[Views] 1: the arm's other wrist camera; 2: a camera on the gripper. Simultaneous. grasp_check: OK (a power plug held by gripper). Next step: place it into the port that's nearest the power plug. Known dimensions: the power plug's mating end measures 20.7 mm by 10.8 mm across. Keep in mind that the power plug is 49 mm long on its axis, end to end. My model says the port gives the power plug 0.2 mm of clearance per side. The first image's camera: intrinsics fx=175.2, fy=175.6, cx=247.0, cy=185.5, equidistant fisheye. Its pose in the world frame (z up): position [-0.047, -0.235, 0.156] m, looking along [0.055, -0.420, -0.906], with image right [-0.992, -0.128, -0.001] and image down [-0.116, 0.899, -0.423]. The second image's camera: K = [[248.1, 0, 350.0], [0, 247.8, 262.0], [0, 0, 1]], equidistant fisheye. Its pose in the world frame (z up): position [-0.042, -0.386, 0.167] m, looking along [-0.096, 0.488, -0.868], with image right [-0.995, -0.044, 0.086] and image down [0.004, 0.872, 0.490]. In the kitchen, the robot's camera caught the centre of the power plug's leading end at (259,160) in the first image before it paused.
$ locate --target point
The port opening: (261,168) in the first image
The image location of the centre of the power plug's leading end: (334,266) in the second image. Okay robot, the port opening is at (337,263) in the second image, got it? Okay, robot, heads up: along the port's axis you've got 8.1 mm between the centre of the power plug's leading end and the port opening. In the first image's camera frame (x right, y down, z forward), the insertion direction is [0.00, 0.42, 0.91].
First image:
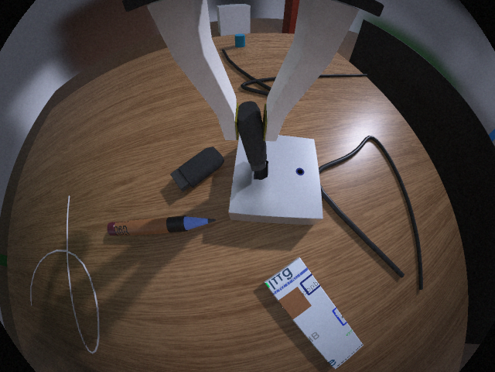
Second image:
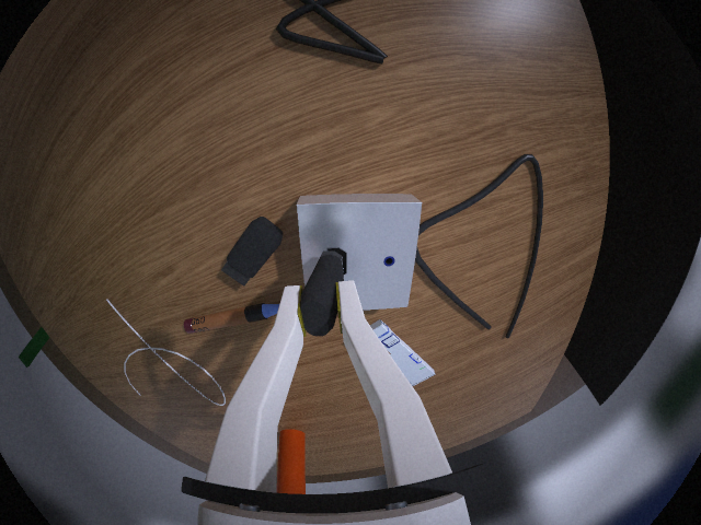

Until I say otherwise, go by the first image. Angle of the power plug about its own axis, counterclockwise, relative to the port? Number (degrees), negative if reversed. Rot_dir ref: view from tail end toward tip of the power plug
3
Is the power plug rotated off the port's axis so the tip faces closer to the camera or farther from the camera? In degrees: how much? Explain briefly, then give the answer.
Tip at (259,160)
30 mm back along its center line: (252,133)
If it were straight, that would be at (261,134)
The difference has a component of 1.4 px farther from the camera
At about 1.12 px/mm, that's 1.4 / 1.12 = 1.2 mm
Its tail end leans asin(1.2 / 30) = 2° that way, so its tip points closer to the camera
Answer: closer, 2 degrees
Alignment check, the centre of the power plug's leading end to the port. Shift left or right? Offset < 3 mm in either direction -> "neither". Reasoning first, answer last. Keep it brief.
Tip at (259,160), port at (261,168)
Gap along the axis ≈ 8.1 mm
Pushed straight in, it lands at (258,165)
Its miss has a component of 2.9 px left
Scale that way ≈ 1.21 px/mm
Offset = 2.9 / 1.21 = 2.4 mm
Answer: neither
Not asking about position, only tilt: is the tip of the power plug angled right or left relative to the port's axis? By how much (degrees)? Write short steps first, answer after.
Tip at (259,160)
30 mm back along its center line: (252,133)
If it were straight, that would be at (261,134)
The difference has a component of 9.0 px left
At about 1.53 px/mm, that's 9.0 / 1.53 = 5.9 mm
Its tail end leans asin(5.9 / 30) = 11° that way, so its tip points right
Answer: right, 11 degrees
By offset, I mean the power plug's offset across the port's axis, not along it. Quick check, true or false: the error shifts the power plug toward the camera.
False
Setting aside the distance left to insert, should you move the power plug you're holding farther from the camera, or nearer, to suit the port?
Nearer
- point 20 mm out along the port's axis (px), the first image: (263,154)
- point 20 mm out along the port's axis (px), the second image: (338,281)
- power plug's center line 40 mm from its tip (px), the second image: (319,307)
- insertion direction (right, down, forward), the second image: [-0.09, -0.49, 0.87]
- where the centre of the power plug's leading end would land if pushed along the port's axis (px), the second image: (333,260)
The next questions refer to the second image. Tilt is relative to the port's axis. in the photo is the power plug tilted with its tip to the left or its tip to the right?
right
